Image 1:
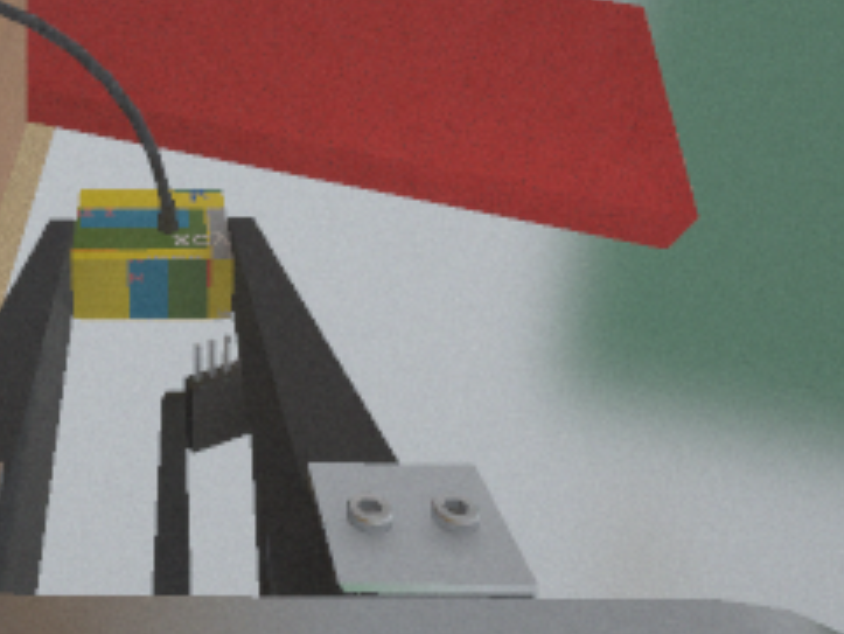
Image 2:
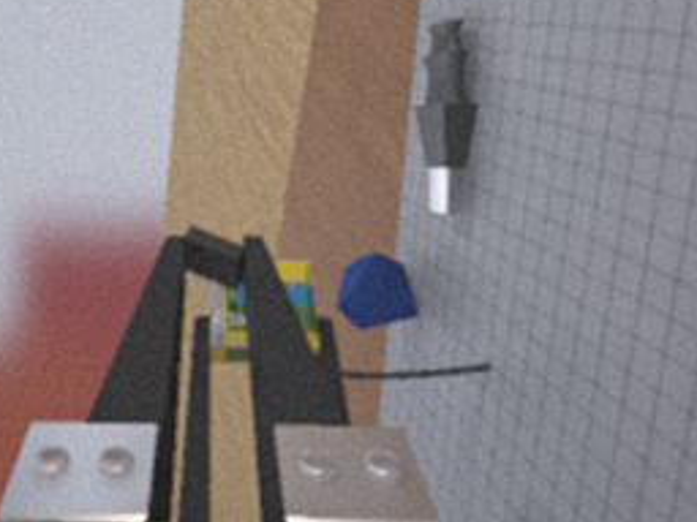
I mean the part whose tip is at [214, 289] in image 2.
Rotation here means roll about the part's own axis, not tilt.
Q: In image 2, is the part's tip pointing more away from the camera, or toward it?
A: Away
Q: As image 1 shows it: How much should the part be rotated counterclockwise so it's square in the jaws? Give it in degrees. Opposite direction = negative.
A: -24
